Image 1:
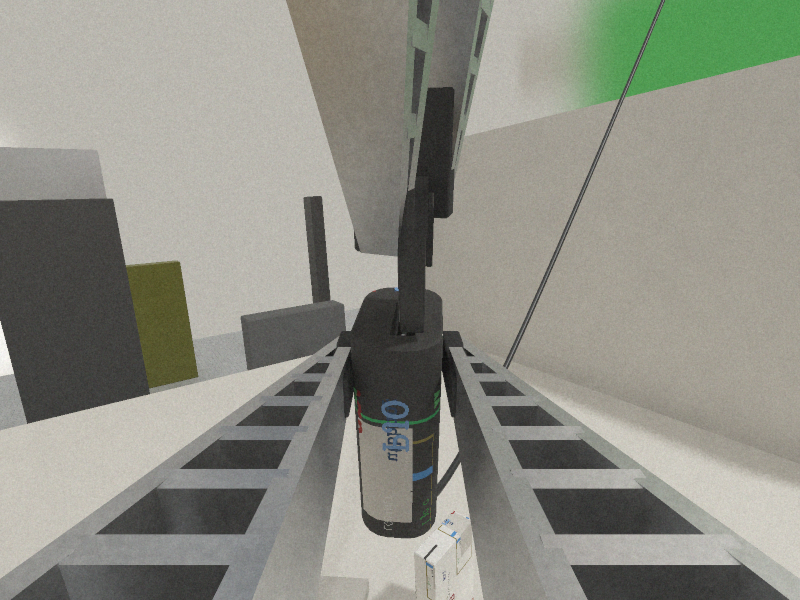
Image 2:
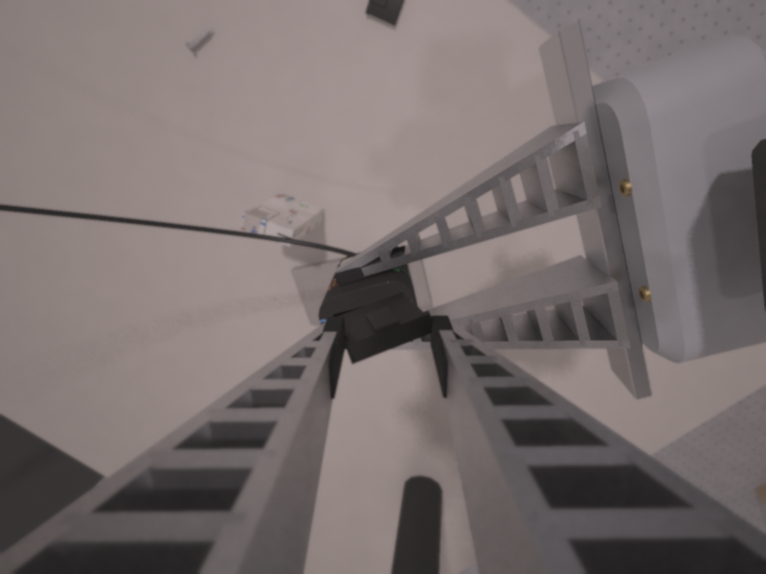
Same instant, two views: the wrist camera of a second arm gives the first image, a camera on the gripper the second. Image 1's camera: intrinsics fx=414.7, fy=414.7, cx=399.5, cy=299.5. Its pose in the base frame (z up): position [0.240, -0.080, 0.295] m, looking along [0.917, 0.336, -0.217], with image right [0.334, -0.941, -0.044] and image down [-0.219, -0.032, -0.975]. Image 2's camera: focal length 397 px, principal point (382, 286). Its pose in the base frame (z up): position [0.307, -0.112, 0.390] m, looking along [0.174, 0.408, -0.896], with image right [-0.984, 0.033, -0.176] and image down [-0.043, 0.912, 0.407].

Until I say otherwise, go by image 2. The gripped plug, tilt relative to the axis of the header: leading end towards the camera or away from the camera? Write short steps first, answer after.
Leading end at (372, 310)
20 mm back along its center line: (386, 331)
If it were straight, that would be at (370, 336)
The difference has a component of 5.9 px towards the camera
At about 3.09 px/mm, that's 5.9 / 3.09 = 1.9 mm
Its tail end leans asin(1.9 / 20) = 5° that way, so its leading end points away from the camera
So: away
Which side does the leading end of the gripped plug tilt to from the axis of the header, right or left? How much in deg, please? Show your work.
Leading end at (372, 310)
20 mm back along its center line: (386, 331)
If it were straight, that would be at (370, 336)
The difference has a component of 15.1 px right
At about 3.39 px/mm, that's 15.1 / 3.39 = 4.5 mm
Its tail end leans asin(4.5 / 20) = 13° that way, so its leading end points left
So: left, 13°
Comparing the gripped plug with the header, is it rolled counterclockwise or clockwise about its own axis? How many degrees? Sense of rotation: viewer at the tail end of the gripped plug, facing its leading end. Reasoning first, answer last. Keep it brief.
Across its leading end, its midline runs from (339, 323) to (404, 298)
Matched to the header, that would run from (339, 322) to (405, 299)
So it's rolled about 1° counterclockwise
So: counterclockwise, 1°
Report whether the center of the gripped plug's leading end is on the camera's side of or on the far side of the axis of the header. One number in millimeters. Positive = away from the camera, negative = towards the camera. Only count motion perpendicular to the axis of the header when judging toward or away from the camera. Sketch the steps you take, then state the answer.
Image 2: leading end at (372, 310), header at (366, 313)
Image 1: leading end at (413, 300), header at (405, 312)
Let g be the gap along the axis, d the offset away from image 2's camera, and s the offset to the right in image 2
s ≈ 1.9 mm
In image 2 it looks -1.0 mm out along the axis: 0.38 g + 0.92 d - 0.02 s = -1.0
In image 1 it looks 3.0 mm out along the axis: 0.9 g + 0.19 d - 0.39 s = 3.0
Solving: g = 4.8 mm, d = -3.0 mm
So: -3.0
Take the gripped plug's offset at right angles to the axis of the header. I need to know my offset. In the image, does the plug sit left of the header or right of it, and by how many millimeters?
Right of it, 1.9 mm
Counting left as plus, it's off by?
-1.9 mm
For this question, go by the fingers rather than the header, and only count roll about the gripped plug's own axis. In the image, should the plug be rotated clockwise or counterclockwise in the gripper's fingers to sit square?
clockwise
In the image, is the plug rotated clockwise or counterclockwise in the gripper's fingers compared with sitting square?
counterclockwise
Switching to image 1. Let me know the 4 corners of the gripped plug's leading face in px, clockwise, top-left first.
(404, 272), (425, 272), (424, 333), (399, 333)
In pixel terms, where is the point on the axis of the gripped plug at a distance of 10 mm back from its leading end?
(413, 265)
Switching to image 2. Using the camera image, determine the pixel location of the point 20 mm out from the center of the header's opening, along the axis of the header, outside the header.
(363, 337)
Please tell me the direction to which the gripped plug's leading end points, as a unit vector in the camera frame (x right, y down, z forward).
[-0.22, -0.24, 0.94]
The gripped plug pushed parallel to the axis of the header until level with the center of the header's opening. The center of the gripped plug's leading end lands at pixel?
(373, 305)
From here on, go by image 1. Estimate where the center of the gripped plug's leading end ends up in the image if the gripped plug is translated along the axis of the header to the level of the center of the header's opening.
(413, 318)
